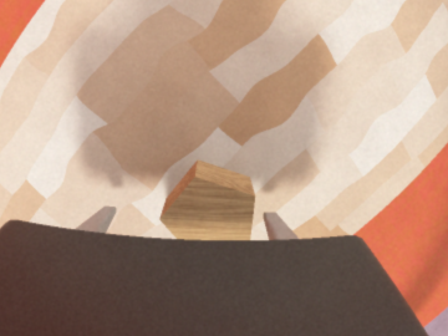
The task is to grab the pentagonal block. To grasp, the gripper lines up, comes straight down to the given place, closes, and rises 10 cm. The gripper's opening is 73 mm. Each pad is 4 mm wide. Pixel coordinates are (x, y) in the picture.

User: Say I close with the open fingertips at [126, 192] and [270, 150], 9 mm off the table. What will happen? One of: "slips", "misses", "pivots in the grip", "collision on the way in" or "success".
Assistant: slips
